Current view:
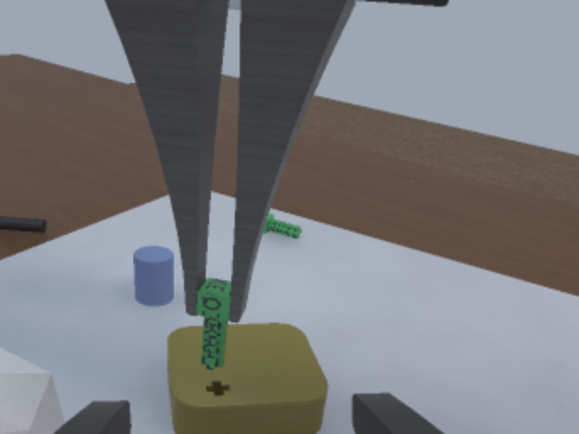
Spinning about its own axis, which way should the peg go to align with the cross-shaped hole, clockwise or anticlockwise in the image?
It should go anticlockwise.
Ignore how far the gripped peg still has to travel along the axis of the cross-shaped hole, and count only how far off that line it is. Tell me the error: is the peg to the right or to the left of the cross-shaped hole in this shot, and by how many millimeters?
To the left, 2.7 millimeters
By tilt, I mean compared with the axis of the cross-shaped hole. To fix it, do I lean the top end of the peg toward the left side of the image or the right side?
Left side
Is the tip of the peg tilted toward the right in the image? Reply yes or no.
no
